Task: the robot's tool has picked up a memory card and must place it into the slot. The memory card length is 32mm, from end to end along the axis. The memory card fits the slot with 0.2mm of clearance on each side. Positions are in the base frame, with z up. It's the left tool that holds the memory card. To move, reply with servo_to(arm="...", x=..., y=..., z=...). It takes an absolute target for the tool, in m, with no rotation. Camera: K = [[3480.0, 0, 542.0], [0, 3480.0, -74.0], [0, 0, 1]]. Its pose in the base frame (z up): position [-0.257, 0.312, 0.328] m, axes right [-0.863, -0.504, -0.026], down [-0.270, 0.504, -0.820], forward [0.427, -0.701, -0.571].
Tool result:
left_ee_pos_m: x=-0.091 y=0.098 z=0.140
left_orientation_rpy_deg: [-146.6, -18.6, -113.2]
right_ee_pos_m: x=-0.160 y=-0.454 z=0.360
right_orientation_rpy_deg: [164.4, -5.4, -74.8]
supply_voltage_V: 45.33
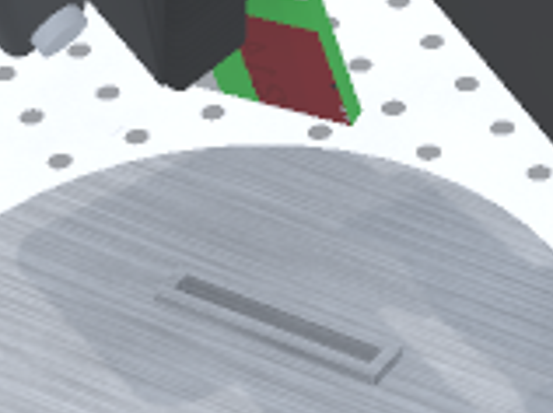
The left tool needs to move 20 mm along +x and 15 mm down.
servo_to(arm="left", x=-0.071, y=0.098, z=0.125)

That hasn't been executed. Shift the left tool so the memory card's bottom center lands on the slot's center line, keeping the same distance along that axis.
servo_to(arm="left", x=-0.091, y=0.098, z=0.140)

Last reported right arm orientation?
[164.4, -5.4, -74.8]
